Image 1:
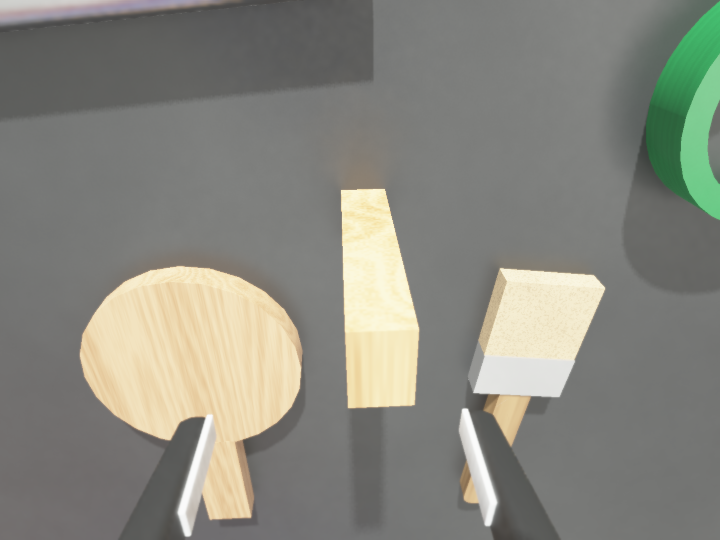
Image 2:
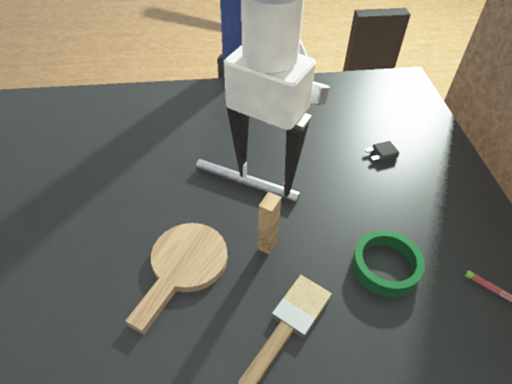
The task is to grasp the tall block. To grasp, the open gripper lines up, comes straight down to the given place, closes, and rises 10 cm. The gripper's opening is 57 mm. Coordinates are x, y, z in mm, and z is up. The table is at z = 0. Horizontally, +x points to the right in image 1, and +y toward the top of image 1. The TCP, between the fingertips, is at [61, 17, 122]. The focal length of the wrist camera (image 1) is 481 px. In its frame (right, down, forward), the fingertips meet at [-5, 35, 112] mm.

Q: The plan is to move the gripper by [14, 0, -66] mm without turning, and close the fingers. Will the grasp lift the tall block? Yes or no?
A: Yes

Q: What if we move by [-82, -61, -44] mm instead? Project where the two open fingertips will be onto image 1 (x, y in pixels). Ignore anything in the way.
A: [41, 453] and [199, 449]

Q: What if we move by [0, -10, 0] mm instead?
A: [221, 453] and [456, 446]

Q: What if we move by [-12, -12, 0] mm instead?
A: [172, 461] and [406, 455]

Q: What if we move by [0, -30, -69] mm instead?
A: [265, 338] and [413, 335]
